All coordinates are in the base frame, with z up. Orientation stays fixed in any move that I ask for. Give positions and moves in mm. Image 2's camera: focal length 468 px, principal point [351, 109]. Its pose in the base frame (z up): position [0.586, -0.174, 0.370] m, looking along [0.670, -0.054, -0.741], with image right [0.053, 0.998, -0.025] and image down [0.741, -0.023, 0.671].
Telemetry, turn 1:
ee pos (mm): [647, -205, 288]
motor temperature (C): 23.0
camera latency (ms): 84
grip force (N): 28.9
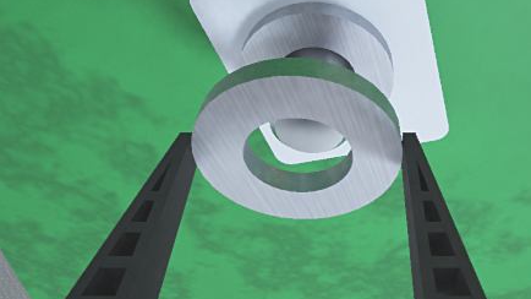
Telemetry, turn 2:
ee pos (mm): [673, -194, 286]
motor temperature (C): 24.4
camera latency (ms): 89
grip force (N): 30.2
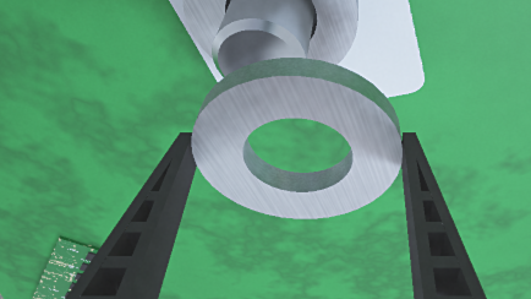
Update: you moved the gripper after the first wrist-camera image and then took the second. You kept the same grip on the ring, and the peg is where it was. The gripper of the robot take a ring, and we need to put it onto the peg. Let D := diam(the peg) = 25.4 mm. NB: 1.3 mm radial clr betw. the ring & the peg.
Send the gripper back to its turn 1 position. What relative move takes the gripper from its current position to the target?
[-26, -11, 2]
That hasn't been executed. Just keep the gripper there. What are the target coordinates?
[673, -194, 286]
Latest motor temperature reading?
24.4 C
